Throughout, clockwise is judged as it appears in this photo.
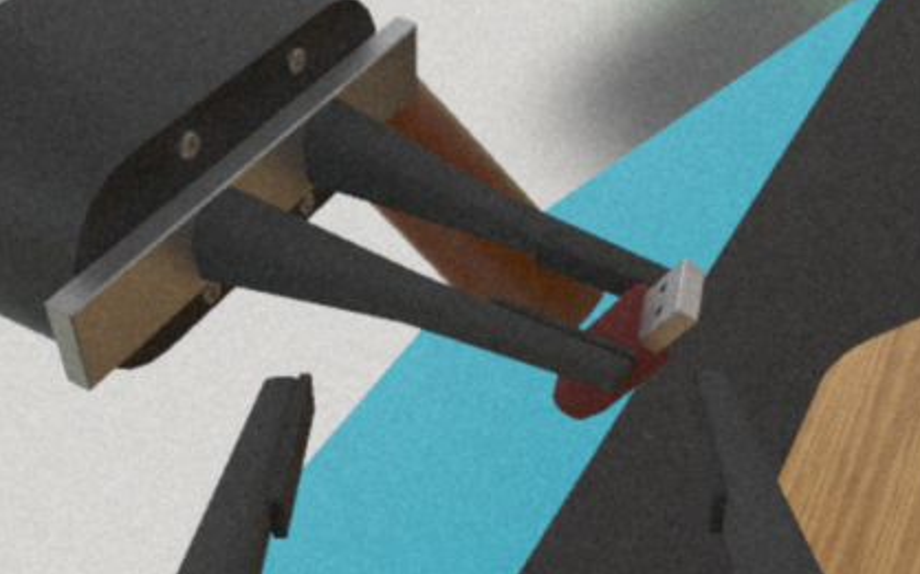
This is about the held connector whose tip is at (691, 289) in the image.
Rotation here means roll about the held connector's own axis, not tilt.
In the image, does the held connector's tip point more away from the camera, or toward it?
toward

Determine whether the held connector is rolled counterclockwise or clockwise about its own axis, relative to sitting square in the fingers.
counterclockwise

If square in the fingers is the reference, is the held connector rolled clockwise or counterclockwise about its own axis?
counterclockwise
